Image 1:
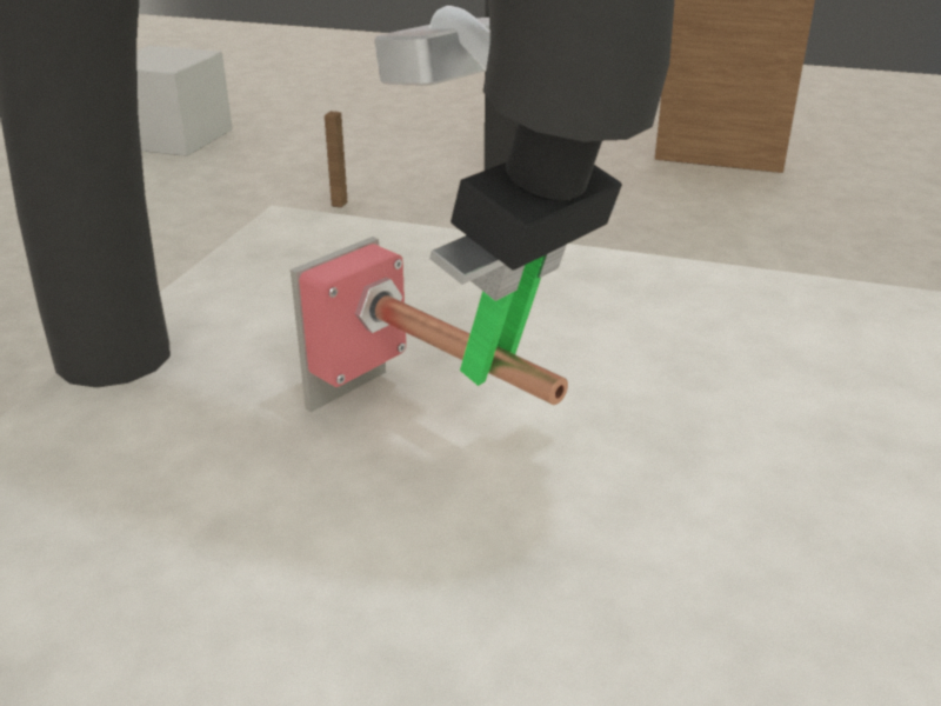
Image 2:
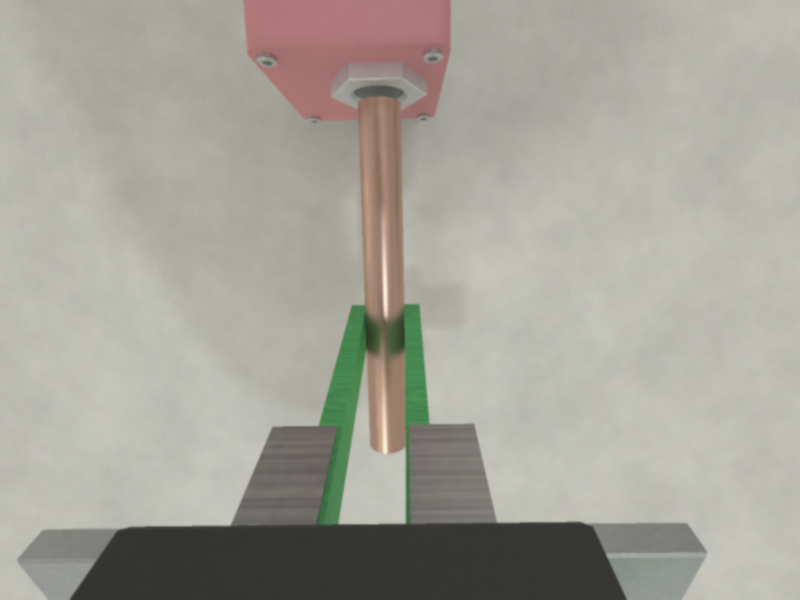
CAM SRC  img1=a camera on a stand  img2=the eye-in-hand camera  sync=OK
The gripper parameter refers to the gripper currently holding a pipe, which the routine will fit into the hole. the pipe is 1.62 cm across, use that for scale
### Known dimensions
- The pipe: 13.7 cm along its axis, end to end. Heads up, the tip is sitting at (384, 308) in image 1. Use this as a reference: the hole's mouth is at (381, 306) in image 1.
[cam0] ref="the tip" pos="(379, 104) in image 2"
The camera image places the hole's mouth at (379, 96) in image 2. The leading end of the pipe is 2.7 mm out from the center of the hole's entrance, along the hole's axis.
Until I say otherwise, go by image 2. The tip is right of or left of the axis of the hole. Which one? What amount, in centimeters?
0.0 cm

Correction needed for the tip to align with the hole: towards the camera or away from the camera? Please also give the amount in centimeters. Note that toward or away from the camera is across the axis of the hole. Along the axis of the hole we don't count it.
0.0 cm

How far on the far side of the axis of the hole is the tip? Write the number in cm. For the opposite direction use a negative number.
0.0
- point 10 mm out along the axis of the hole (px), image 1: (393, 311)
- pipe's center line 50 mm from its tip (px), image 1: (442, 335)
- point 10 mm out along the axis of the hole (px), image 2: (379, 125)
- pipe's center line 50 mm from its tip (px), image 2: (382, 240)
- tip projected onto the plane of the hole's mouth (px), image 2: (379, 96)
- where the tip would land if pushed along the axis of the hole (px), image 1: (381, 306)
